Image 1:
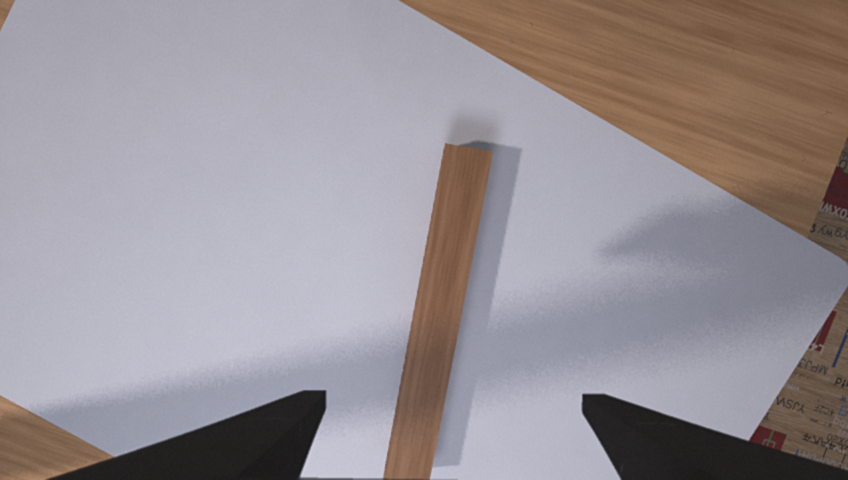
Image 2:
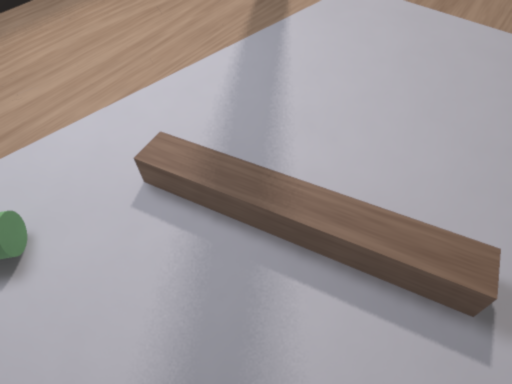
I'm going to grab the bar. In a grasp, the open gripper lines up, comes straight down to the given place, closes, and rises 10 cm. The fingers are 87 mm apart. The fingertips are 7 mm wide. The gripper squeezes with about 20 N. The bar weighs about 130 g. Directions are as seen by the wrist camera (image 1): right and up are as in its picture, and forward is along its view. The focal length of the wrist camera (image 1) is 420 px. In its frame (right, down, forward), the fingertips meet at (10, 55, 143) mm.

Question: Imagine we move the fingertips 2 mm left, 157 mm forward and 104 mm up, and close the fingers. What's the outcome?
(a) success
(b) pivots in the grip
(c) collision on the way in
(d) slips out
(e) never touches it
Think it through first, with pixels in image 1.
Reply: Open fingertips: (374, 169) and (495, 171)
Their height above the table: 10 mm
Way in: clear.
The fingers overlap it by 17 mm from their tips.
Width at the pads: 33 mm
Once gripped, the pads press on it about 5° from head-on.
Weight: about 130 g
Center of mass: (435, 317), 107 mm horizontally from the middle of where it's gripped
The pads can hold that.
Answer: a
